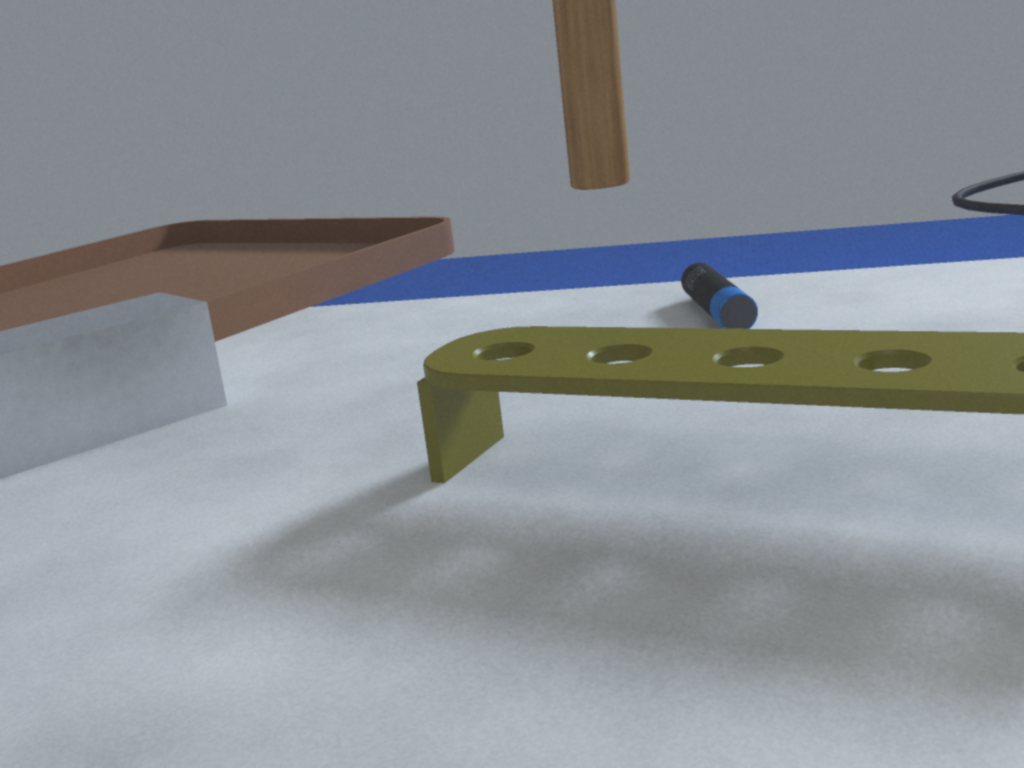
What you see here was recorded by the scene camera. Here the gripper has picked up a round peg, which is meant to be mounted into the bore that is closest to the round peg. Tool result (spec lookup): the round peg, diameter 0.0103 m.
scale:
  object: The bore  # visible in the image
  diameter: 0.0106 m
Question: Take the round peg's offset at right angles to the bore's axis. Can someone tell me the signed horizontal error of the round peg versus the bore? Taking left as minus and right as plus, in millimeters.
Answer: -1 mm
